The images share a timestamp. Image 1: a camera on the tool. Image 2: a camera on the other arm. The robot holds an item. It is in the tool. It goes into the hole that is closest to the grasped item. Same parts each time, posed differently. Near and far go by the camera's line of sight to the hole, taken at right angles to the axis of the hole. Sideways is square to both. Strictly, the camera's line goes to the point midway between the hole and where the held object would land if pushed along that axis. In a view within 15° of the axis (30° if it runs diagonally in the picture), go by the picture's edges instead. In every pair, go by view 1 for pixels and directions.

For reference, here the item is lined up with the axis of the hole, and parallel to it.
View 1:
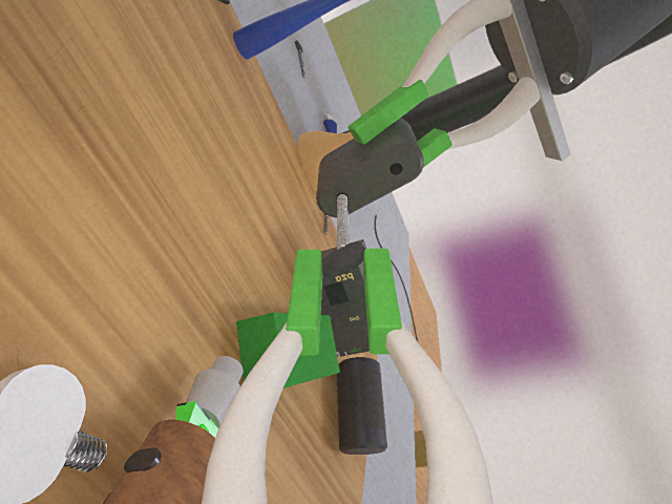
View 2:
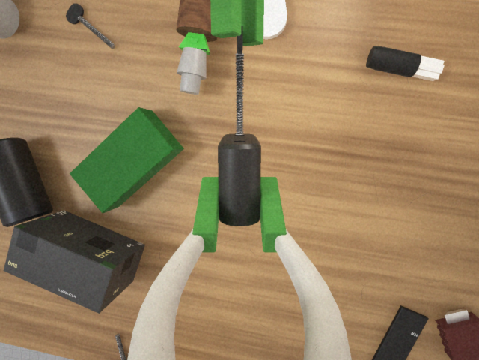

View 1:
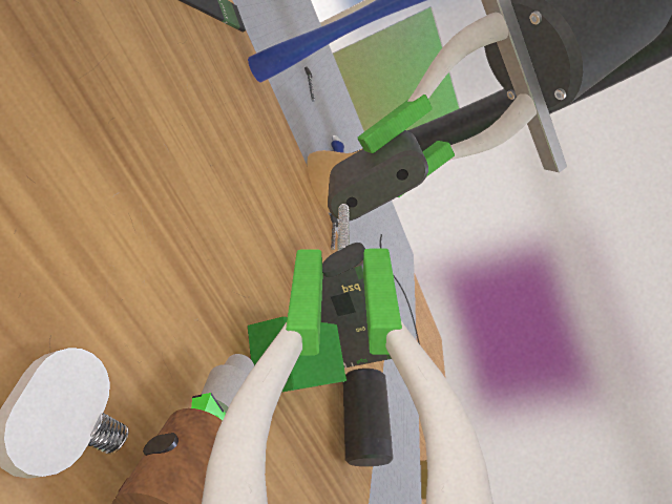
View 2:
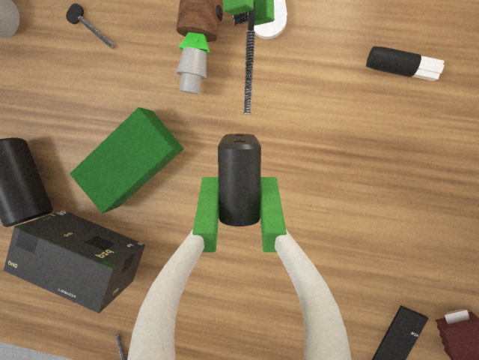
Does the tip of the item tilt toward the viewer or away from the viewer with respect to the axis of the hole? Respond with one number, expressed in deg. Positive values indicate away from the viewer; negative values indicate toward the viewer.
2

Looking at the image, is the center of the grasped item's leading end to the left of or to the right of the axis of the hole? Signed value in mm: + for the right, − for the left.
-3
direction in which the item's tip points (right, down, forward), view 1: [0.02, -0.49, 0.87]

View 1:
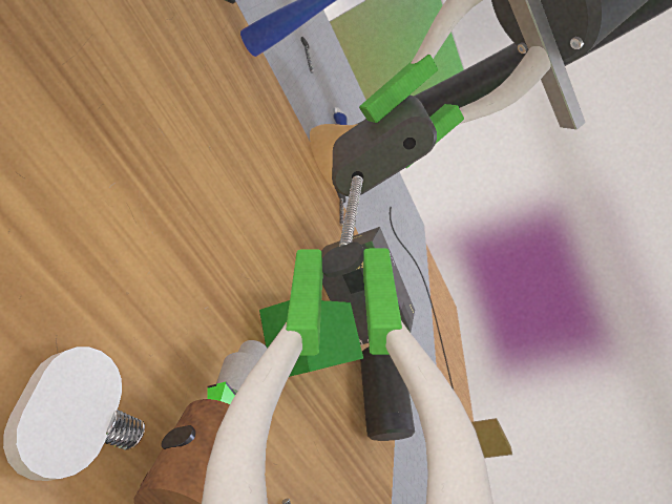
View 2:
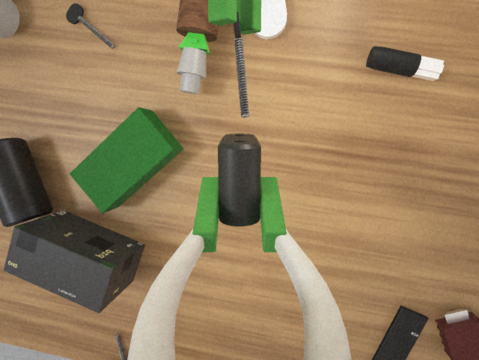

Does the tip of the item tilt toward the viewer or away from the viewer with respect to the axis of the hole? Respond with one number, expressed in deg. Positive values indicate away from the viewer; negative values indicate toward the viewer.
-12

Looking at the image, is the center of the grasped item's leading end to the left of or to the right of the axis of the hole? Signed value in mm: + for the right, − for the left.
0
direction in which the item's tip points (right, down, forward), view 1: [0.15, -0.73, 0.66]

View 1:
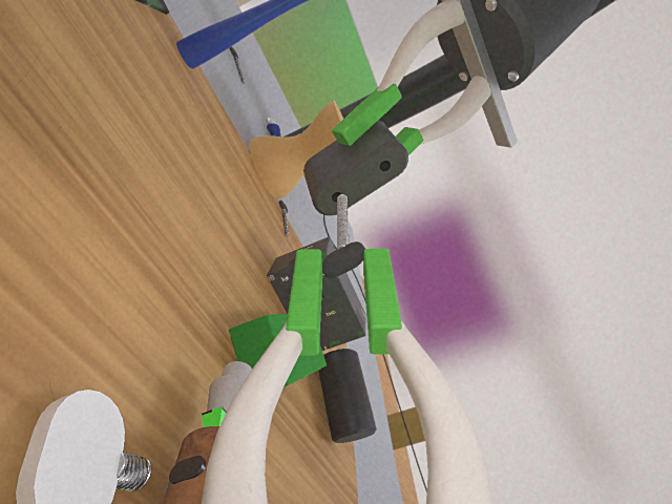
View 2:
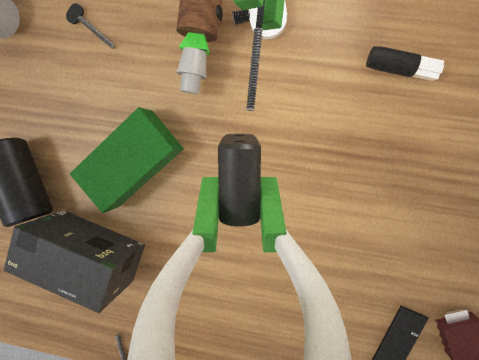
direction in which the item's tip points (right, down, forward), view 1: [0.00, -0.58, 0.81]

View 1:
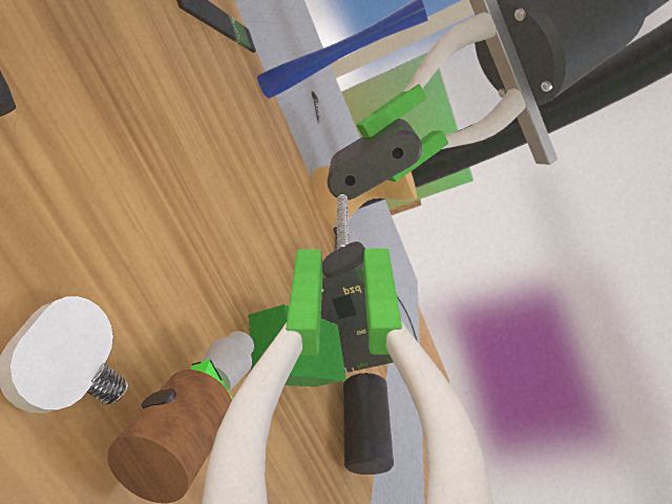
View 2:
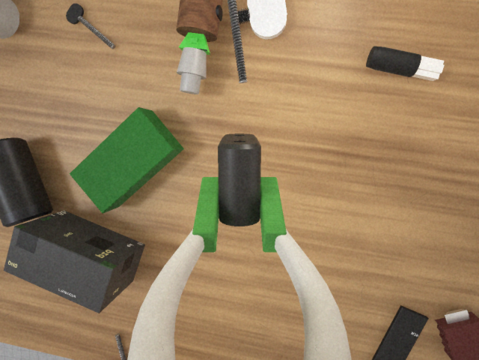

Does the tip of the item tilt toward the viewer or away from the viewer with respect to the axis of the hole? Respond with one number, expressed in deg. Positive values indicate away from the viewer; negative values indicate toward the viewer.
-9

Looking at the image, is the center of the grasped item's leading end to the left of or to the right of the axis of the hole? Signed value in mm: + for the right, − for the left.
-3
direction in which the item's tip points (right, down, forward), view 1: [0.00, -0.58, 0.81]
